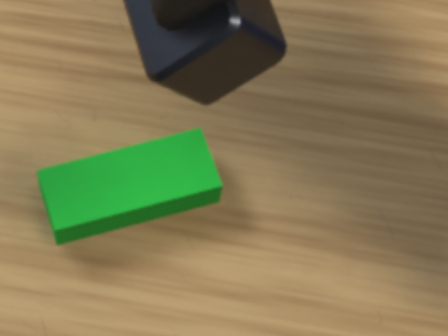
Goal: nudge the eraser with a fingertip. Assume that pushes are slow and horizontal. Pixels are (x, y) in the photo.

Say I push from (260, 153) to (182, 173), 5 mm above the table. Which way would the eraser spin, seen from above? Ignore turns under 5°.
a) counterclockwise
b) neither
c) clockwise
b

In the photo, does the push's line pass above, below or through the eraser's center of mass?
Through it

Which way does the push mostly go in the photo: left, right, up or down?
left
